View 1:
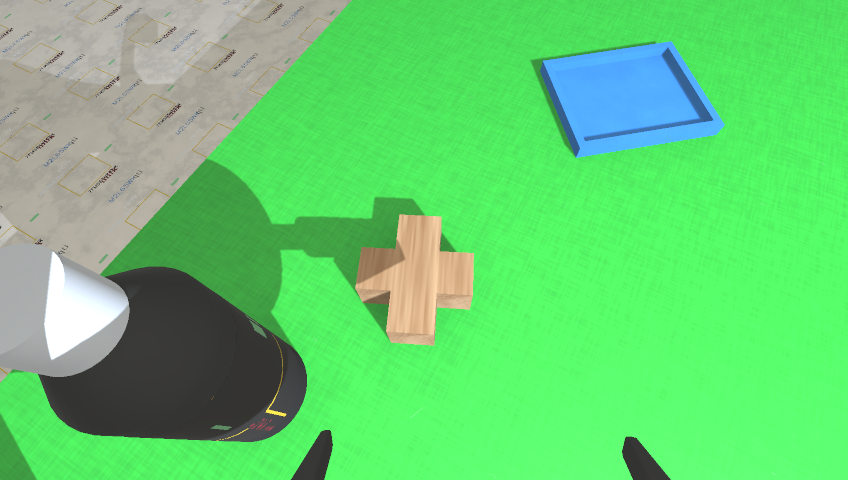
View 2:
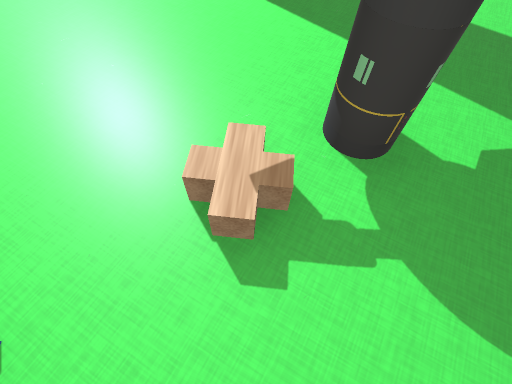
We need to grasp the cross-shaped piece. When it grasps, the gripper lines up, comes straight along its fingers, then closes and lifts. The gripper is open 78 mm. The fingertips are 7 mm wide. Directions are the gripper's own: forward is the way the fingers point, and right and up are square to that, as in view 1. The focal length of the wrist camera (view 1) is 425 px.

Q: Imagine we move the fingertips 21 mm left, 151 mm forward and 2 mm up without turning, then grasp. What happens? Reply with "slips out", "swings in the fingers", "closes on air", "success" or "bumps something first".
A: success

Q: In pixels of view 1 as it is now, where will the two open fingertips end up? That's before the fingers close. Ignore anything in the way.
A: [356, 226] and [487, 226]

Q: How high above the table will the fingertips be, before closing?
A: 22 mm

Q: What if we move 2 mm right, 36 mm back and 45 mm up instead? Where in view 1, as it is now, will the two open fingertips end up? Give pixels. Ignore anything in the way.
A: [258, 418] and [787, 429]

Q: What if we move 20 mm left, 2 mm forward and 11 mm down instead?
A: [268, 459] and [542, 465]
